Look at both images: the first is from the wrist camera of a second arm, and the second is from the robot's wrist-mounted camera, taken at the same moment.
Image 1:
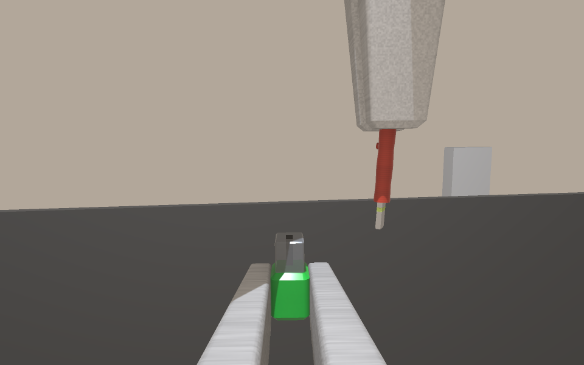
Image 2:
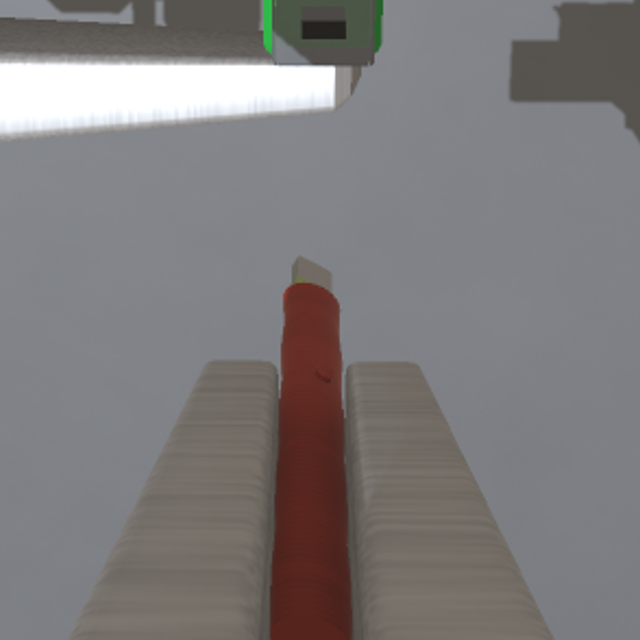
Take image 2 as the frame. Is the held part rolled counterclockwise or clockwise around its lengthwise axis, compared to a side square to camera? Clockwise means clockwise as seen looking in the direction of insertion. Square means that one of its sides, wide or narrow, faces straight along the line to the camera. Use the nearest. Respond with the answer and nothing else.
clockwise
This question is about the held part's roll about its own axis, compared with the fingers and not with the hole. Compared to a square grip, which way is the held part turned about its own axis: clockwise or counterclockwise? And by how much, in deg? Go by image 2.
clockwise, 29°
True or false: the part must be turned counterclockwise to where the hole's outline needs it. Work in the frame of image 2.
True
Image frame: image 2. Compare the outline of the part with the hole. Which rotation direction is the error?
Clockwise
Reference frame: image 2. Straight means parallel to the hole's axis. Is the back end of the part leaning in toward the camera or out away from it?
away
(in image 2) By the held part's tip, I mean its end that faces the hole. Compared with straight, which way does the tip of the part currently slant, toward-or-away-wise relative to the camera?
Toward the camera
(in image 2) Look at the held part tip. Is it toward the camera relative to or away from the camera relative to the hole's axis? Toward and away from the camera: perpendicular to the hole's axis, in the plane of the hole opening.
away
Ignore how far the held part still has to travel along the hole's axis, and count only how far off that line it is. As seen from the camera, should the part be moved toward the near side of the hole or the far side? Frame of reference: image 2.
near
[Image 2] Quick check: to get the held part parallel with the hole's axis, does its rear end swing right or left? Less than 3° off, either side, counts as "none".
none
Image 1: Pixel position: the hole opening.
[289, 236]
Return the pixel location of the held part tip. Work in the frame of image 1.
[379, 227]
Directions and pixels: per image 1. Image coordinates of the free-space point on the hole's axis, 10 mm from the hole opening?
[289, 204]
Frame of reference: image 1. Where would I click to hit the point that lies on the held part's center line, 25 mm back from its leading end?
[386, 145]
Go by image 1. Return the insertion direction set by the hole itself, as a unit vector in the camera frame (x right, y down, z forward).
[0.01, 0.99, 0.10]
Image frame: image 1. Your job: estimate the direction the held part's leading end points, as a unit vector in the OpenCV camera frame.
[-0.06, 0.99, 0.10]
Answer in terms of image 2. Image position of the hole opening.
[323, 30]
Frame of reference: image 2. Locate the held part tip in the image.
[311, 267]
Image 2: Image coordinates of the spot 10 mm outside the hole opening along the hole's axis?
[324, 51]
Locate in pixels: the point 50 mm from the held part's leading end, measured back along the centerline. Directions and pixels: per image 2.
[311, 592]
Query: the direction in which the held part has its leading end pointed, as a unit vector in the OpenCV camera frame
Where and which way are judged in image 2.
[0.02, -0.30, 0.95]
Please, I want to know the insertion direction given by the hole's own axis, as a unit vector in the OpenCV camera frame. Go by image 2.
[0.02, -0.24, 0.97]
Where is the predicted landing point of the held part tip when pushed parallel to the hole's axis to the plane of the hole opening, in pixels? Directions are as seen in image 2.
[311, 257]
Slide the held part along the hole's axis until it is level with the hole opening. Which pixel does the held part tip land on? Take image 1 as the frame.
[379, 236]
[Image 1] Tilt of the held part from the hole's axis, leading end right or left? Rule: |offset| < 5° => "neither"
neither
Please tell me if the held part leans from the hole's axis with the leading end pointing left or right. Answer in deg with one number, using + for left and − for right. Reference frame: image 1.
4
